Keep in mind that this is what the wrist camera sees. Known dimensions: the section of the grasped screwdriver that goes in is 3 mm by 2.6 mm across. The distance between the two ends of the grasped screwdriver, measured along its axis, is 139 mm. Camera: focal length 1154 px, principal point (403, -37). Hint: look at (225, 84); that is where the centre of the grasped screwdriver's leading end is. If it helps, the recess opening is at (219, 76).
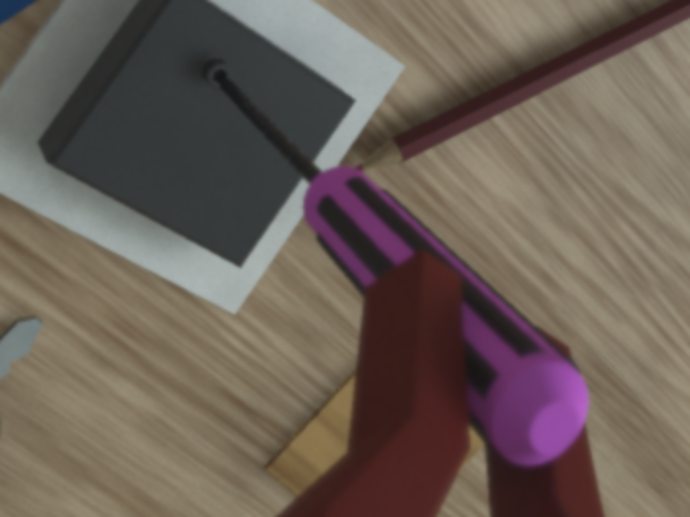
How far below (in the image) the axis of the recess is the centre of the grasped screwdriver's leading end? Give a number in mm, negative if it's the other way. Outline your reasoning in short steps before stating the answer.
Tip at (225, 84), recess at (219, 76)
Gap along the axis ≈ 8.6 mm
Pushed straight in, it lands at (214, 72)
Its miss has a component of 4.1 px toward the top of the picture
Scale that way ≈ 4.32 px/mm
Offset = 4.1 / 4.32 = 0.9 mm
So: -0.9
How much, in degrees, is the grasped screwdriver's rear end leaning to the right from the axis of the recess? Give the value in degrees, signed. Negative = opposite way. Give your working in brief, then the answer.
Tip at (225, 84)
50 mm back along its center line: (296, 158)
If it were straight, that would be at (309, 167)
The difference has a component of 11.9 px to the left
At about 5.45 px/mm, that's 11.9 / 5.45 = 2.2 mm
Its rear end leans asin(2.2 / 50) = 3° that way, so its tip points to the right
So: -3
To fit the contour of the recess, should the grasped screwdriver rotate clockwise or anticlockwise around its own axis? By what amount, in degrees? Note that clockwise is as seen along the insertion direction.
Hard to tell from this view: probably between 14 degrees clockwise and 23 degrees anticlockwise. A closer look or another angle would help.
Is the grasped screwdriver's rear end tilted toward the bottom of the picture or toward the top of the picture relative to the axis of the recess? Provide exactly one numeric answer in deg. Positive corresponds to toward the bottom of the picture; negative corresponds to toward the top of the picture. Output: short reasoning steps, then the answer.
Tip at (225, 84)
50 mm back along its center line: (296, 158)
If it were straight, that would be at (309, 167)
The difference has a component of 10.6 px toward the top of the picture
At about 5.35 px/mm, that's 10.6 / 5.35 = 2.0 mm
Its rear end leans asin(2.0 / 50) = 2° that way, so its tip points toward the bottom of the picture
So: -2
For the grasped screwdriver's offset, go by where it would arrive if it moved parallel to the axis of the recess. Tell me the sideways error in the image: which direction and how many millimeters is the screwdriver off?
Left, 1.2 mm
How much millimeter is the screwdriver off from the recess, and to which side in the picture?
1.2 mm to the left
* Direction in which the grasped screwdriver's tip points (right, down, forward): [-0.39, -0.16, 0.91]
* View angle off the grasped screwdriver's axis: 21 degrees
